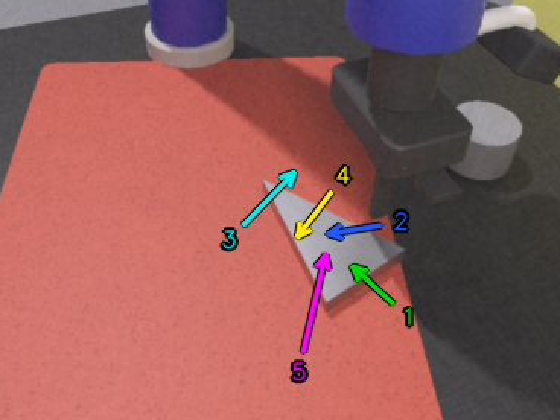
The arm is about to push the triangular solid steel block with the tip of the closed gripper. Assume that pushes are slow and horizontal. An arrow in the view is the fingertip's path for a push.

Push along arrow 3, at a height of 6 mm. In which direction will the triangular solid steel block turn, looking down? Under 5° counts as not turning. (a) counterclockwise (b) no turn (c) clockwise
c
